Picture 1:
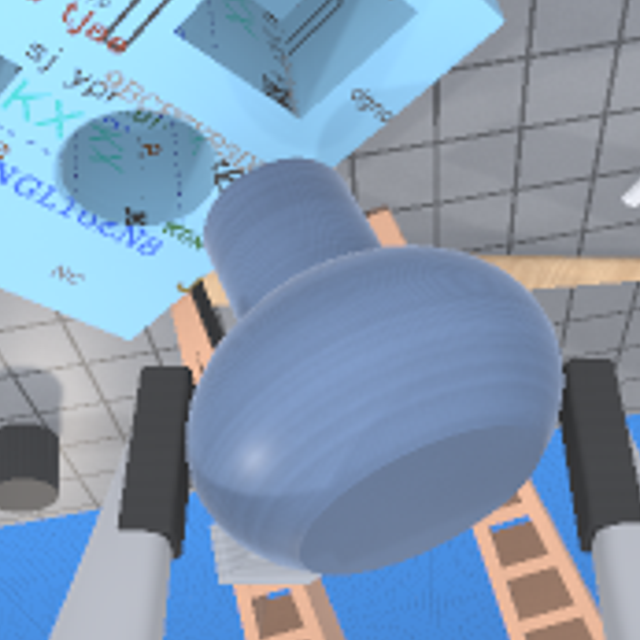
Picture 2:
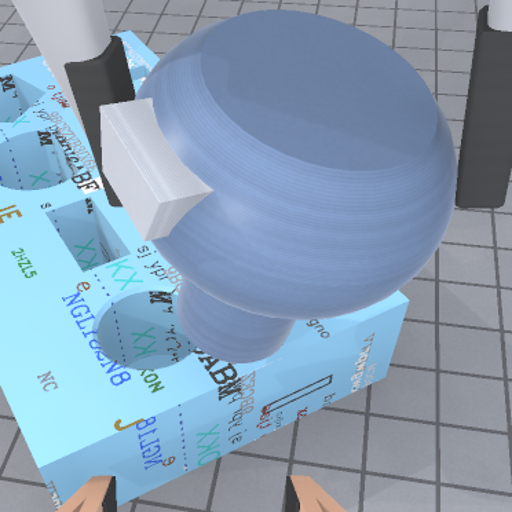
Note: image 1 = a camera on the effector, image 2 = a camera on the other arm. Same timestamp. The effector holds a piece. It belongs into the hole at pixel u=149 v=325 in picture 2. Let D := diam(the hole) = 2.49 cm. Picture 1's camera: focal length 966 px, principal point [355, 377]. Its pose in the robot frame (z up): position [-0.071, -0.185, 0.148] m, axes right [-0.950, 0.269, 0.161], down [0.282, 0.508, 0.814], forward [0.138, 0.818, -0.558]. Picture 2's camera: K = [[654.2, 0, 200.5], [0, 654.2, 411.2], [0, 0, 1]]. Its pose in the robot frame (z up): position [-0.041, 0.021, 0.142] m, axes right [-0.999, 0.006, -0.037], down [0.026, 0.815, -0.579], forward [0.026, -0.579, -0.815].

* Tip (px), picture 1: [274, 215]
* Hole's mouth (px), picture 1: [140, 176]
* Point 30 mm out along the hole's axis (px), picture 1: [148, 322]
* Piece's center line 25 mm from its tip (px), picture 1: [335, 334]
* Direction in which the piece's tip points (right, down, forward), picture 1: [-0.40, -0.78, 0.49]
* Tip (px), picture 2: [232, 317]
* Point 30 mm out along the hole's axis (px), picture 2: [134, 220]
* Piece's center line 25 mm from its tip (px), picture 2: [264, 233]
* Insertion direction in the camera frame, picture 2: [0.04, 0.58, 0.81]
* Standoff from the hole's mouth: 9.9 mm
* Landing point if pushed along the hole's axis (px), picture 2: [232, 348]
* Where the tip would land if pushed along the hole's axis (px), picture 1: [268, 171]
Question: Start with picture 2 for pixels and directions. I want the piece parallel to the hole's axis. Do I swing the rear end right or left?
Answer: Left
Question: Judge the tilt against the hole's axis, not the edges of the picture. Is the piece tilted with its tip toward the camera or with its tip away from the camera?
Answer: It's tilted 7° with its tip away from the camera.
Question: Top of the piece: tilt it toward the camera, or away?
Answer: Away
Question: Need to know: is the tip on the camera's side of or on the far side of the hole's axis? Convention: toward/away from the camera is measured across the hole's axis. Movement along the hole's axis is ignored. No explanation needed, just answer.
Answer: Camera's side
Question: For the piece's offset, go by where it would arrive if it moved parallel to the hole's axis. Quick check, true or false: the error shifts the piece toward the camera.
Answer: True
